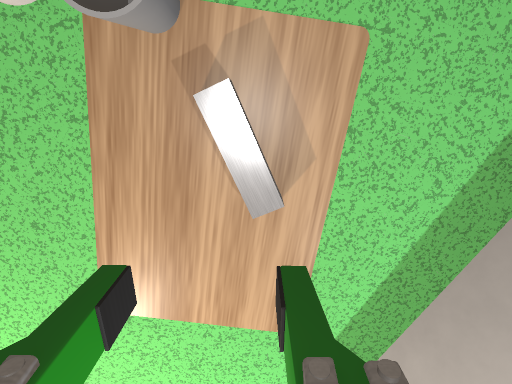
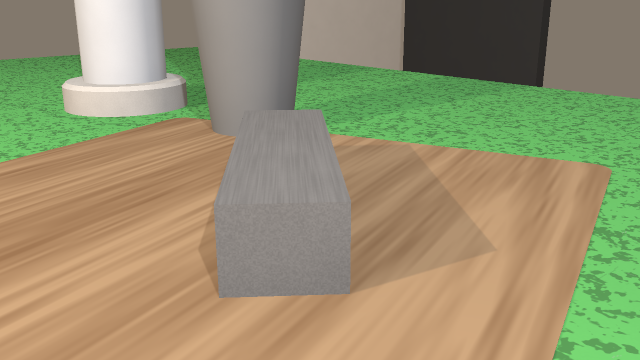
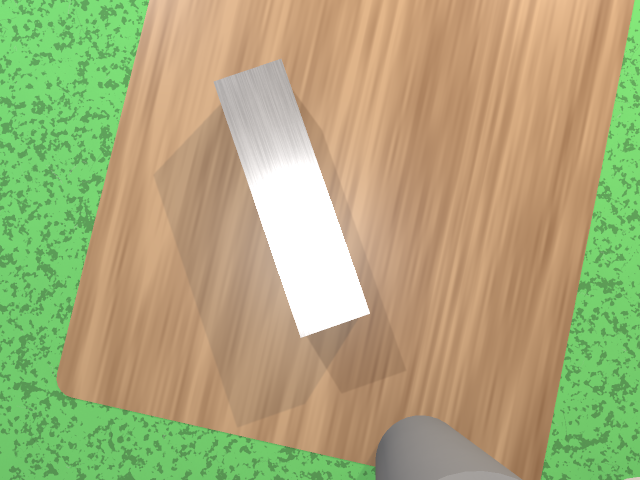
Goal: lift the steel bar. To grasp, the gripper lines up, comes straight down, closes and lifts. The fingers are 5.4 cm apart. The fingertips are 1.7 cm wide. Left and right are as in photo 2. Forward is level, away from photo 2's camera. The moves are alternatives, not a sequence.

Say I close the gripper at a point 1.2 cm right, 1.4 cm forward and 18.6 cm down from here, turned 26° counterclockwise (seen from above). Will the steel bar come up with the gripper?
Yes

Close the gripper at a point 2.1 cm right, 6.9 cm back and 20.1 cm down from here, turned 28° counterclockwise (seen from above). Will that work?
No.

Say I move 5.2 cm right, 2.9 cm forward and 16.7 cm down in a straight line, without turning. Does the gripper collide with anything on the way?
No

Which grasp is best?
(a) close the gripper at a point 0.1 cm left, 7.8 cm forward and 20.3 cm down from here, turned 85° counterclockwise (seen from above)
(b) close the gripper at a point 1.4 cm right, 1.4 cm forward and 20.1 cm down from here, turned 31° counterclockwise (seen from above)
(b)

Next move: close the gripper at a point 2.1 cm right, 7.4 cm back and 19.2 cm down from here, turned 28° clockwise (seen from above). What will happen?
A finger hits the steel bar on the way in.

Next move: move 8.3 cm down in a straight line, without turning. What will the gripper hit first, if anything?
Nothing

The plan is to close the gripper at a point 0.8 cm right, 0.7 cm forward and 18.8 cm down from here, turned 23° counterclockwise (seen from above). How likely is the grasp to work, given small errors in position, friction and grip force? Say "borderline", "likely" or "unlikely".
likely

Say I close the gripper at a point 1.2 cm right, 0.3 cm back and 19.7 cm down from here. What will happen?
It swings in the fingers, since they grip too far from its center of mass.

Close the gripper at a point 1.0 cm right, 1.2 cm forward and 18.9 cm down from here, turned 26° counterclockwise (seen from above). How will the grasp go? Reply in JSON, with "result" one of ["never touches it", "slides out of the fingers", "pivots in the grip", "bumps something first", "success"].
{"result": "success"}

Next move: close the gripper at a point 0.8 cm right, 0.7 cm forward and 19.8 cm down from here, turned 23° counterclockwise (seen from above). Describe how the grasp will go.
It's held firmly, and lifts cleanly.
